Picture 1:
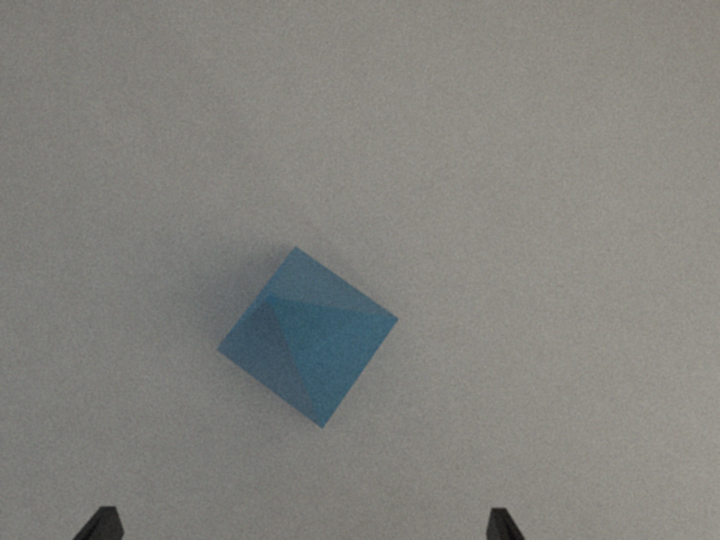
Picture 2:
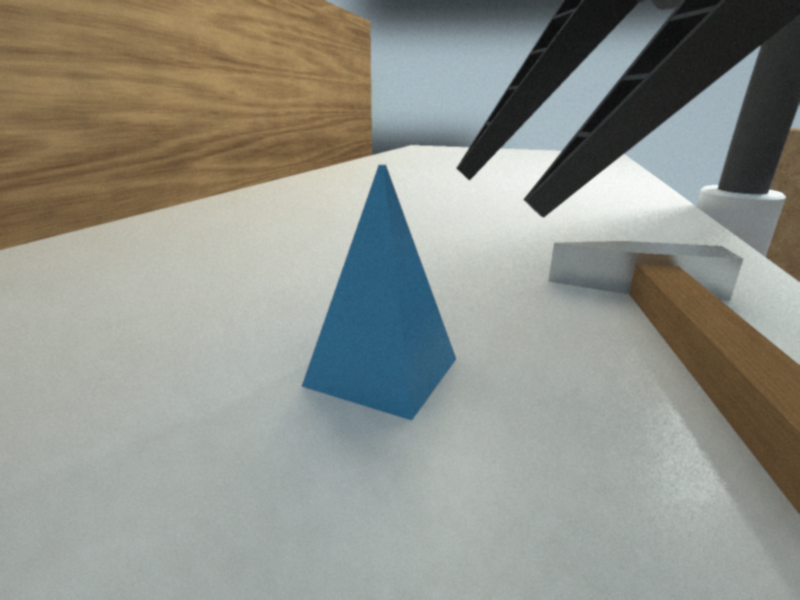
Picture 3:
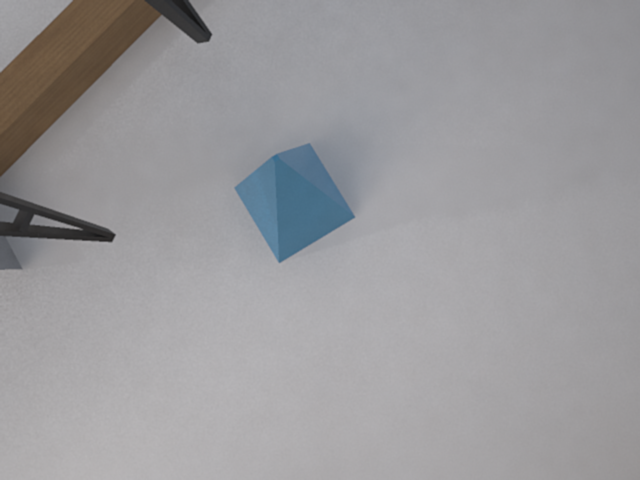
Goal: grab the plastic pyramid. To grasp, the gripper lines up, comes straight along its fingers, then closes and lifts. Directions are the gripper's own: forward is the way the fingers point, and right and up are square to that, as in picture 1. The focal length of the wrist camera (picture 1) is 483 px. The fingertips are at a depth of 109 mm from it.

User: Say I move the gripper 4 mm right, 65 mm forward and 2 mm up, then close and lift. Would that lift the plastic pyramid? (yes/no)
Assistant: no
